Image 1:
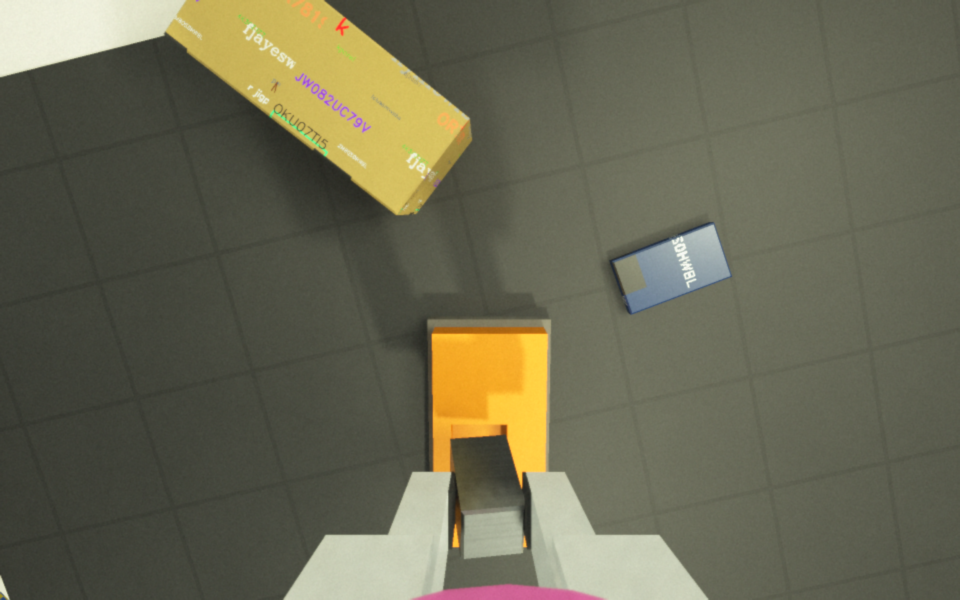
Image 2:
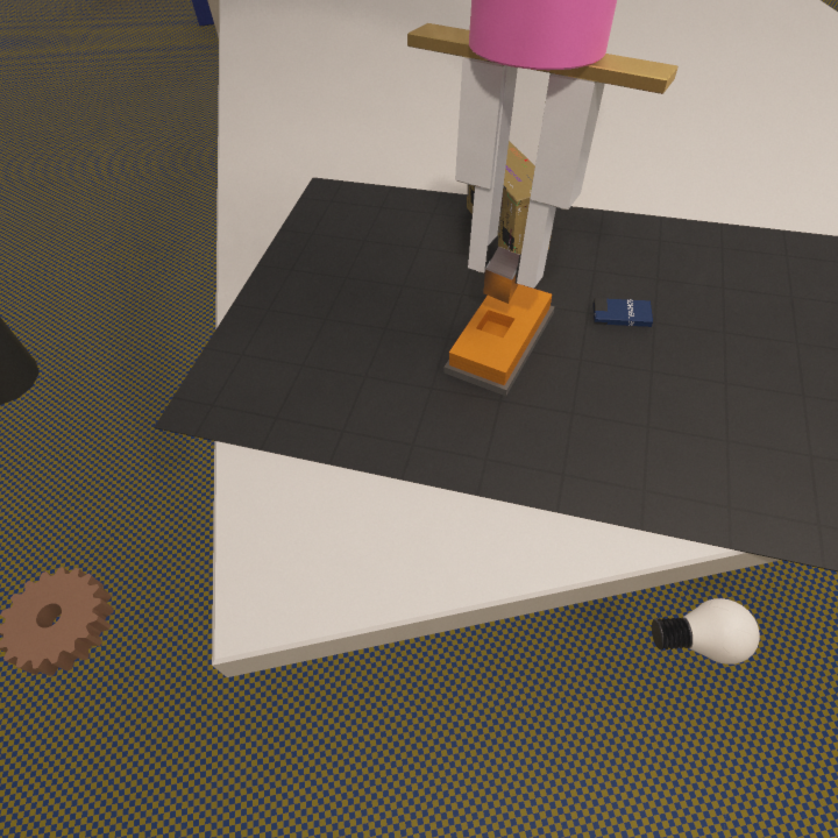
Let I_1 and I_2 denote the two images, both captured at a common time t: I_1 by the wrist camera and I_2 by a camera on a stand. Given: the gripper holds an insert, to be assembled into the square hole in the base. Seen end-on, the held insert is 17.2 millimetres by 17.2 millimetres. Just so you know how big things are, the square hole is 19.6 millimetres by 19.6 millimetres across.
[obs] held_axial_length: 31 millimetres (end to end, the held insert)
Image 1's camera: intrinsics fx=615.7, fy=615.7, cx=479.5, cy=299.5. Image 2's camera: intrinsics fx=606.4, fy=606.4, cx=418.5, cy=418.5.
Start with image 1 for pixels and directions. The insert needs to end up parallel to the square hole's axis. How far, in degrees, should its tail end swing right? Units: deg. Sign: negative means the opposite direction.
-8
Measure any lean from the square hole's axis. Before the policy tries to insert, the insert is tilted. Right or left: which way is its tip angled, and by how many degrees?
Left, 8 degrees
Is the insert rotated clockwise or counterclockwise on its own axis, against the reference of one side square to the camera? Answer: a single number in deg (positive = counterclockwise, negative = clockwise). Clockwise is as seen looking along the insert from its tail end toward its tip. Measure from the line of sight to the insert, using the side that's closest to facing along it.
-10
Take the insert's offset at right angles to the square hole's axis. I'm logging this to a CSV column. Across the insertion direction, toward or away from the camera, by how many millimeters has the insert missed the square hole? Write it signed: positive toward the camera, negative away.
8
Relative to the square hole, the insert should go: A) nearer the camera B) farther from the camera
B
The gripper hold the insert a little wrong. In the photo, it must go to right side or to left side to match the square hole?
Right side
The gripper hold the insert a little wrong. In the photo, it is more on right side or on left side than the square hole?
Left side
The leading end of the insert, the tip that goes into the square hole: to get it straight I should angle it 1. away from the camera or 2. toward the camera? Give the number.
1
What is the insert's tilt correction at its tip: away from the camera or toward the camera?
The tip needs 18° away from the camera.
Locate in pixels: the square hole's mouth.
[479, 451]
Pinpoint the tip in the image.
[477, 457]
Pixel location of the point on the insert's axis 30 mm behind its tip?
[492, 531]
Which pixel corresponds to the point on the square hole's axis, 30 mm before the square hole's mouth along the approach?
[479, 489]
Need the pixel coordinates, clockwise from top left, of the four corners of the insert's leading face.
[452, 438], [503, 435], [501, 474], [452, 478]
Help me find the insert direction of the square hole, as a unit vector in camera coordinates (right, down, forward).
[0.00, -0.14, 0.99]
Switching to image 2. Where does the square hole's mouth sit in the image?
[495, 323]
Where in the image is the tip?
[501, 288]
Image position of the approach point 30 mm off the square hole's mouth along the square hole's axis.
[497, 288]
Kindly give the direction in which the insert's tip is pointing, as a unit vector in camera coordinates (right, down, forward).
[0.07, 0.29, 0.96]
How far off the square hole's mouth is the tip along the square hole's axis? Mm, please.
24 mm
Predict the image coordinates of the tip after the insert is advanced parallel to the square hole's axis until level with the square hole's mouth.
[499, 315]
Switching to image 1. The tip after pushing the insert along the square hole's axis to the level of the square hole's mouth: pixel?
[477, 429]
